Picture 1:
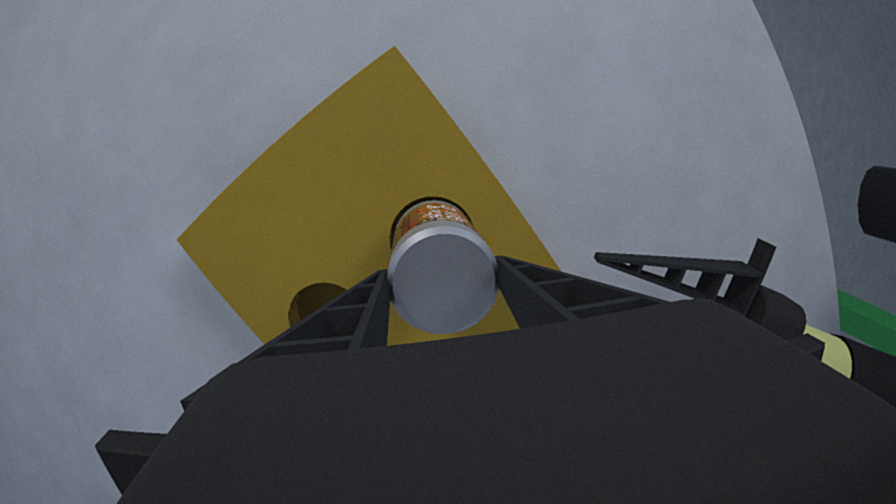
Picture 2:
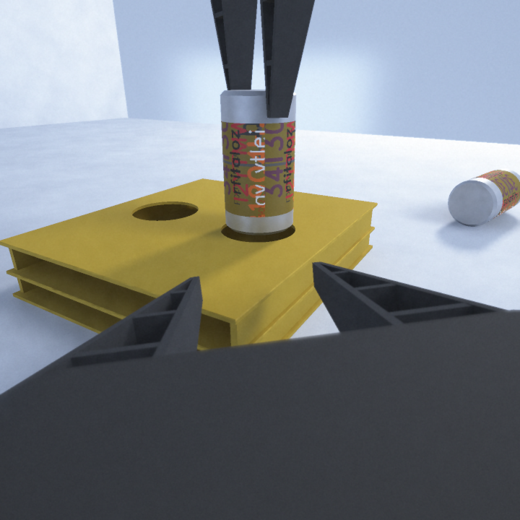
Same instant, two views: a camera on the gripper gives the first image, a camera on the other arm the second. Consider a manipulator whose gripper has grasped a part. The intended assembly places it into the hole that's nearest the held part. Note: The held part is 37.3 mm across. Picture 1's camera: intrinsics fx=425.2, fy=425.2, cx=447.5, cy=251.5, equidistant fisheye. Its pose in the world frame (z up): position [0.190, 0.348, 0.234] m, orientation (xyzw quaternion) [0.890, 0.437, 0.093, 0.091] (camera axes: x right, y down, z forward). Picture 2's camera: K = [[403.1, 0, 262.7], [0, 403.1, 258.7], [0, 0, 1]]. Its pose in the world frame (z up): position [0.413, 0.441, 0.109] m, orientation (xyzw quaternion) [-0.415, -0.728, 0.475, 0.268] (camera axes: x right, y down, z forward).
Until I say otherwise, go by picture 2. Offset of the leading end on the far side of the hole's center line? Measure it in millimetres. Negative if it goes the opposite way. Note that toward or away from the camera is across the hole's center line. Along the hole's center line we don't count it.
-0.1
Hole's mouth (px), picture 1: (432, 239)
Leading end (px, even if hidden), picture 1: (433, 238)
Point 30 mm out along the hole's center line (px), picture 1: (436, 254)
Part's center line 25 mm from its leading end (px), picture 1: (436, 251)
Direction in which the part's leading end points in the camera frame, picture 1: [-0.08, -0.24, 0.97]
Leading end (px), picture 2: (259, 224)
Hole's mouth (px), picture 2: (258, 228)
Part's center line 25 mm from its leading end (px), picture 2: (259, 180)
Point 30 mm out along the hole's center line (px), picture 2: (257, 175)
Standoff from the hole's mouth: 2.4 mm
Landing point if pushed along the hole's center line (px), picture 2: (259, 228)
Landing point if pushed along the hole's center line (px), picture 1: (433, 237)
